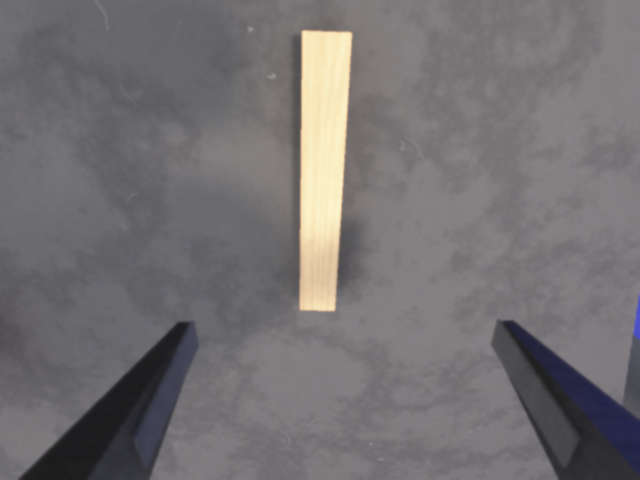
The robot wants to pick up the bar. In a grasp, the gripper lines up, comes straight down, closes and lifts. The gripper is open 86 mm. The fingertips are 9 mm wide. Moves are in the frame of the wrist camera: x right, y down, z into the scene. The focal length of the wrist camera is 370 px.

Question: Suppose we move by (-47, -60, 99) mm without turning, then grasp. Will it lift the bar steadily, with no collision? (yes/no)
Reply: no

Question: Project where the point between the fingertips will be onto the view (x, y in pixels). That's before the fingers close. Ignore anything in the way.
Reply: (248, 180)

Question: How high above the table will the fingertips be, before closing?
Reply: 9 mm

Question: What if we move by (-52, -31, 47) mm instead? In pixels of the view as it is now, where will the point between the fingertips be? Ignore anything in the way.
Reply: (211, 229)

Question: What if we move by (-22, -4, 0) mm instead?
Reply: (269, 320)

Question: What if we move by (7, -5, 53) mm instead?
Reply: (353, 291)

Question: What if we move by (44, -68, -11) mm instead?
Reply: (517, 81)

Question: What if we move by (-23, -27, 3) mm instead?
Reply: (268, 240)

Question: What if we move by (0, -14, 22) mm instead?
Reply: (340, 276)

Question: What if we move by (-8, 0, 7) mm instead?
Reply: (318, 327)

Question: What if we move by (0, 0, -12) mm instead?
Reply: (347, 344)
